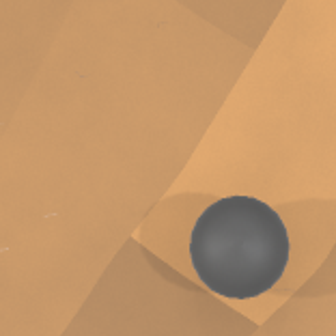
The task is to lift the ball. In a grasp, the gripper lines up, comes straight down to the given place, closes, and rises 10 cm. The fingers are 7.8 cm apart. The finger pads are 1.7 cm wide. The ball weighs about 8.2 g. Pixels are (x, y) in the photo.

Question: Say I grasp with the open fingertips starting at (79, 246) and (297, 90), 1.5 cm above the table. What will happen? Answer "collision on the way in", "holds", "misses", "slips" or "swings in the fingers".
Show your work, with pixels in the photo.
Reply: Way in: clear.
Between the pads: nothing. They close 0.4 cm to the side of it.
Answer: misses
